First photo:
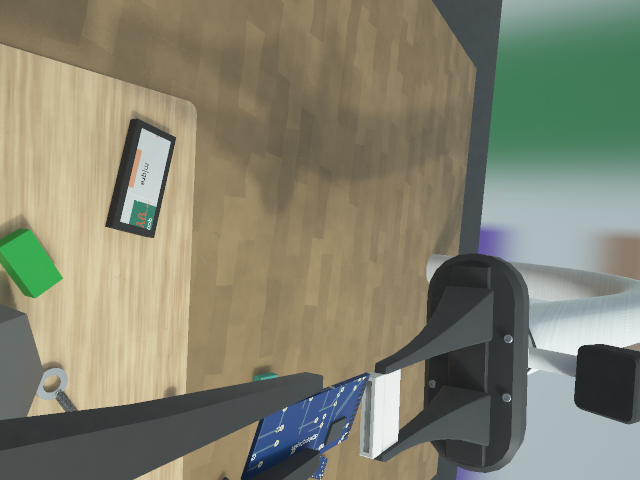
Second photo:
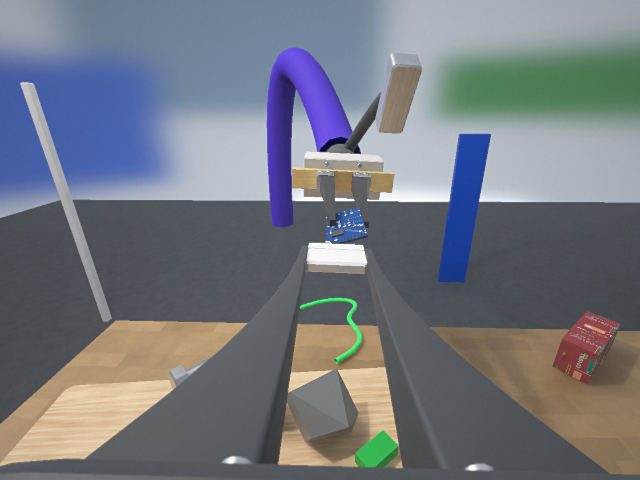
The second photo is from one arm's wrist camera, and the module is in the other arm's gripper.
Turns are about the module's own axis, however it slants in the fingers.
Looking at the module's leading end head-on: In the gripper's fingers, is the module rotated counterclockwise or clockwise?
counterclockwise
